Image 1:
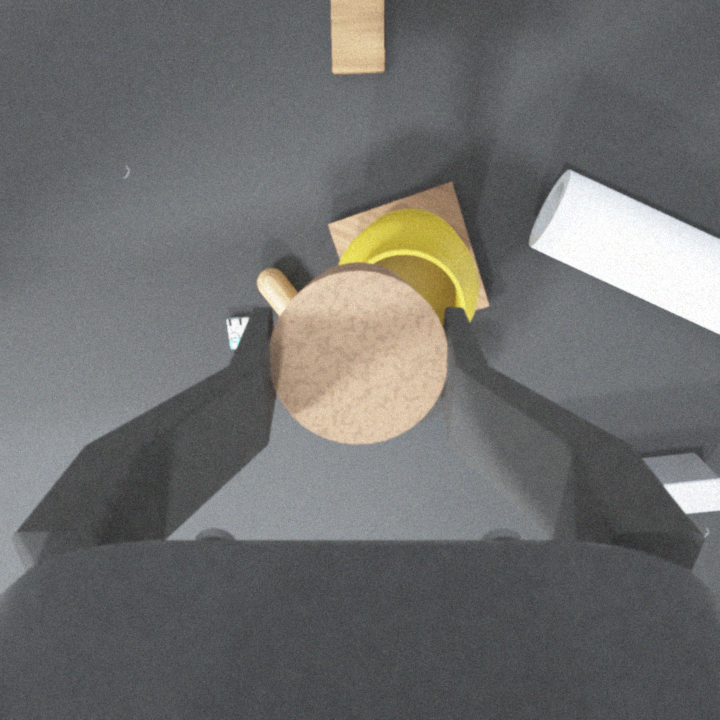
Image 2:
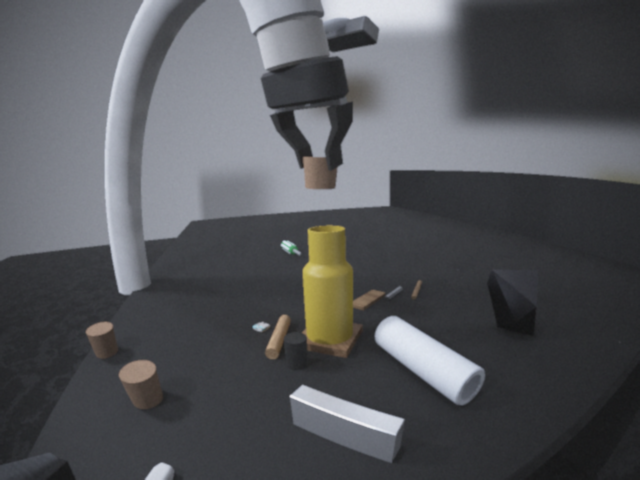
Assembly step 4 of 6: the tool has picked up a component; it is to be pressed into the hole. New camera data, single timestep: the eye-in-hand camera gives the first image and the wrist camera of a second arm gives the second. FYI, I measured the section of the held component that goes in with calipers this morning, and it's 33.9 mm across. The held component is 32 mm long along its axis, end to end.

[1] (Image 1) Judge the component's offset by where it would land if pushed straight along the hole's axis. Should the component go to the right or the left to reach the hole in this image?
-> The right

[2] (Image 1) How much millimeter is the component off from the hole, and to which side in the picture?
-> 10 mm to the left

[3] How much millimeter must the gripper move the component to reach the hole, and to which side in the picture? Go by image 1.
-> 10 mm to the right

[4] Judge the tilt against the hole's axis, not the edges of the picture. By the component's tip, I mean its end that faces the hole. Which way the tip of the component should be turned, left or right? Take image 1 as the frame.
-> It should be turned to the right.

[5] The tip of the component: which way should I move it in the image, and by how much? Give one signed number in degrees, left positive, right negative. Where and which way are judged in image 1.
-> -5°

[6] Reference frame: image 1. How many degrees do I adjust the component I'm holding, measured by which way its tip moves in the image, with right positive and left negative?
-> 5°

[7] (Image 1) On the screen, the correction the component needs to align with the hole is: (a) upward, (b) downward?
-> (b) downward
